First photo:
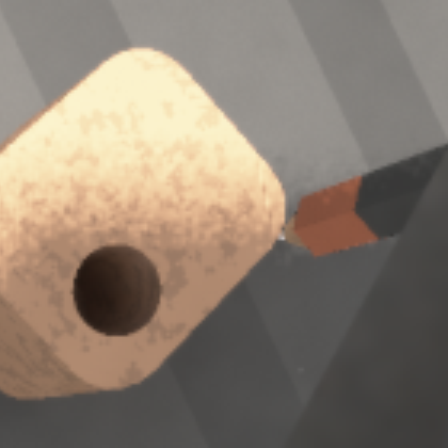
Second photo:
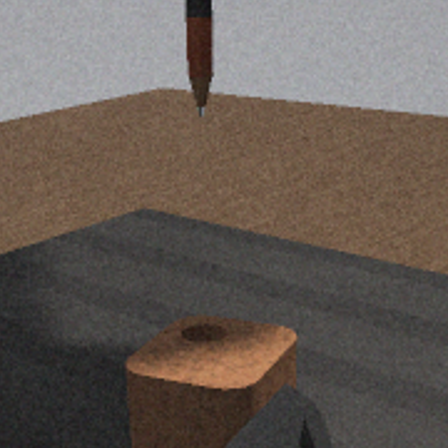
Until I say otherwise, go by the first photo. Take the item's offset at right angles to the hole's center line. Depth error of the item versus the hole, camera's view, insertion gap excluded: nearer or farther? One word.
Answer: nearer
